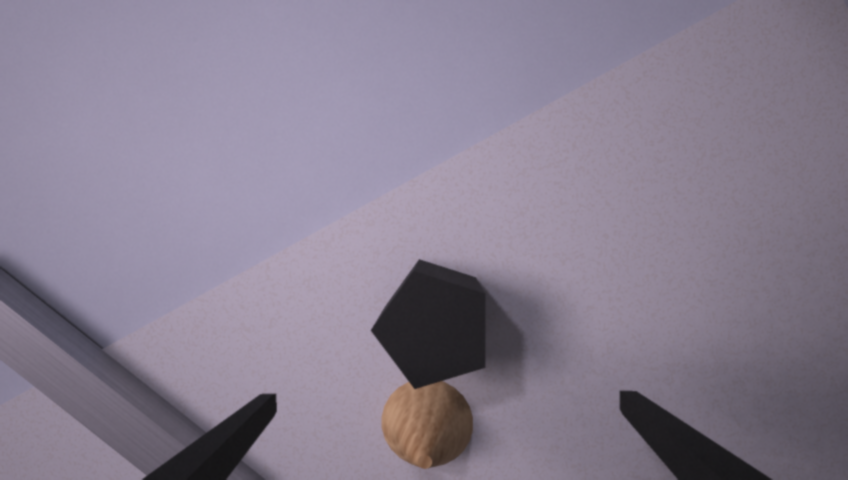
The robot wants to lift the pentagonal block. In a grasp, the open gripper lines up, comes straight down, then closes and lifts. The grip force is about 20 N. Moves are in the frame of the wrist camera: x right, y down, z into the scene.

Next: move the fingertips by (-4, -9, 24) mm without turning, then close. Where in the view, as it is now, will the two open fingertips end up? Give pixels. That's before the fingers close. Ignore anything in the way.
(291, 350) and (573, 347)

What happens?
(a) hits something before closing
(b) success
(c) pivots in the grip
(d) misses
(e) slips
d
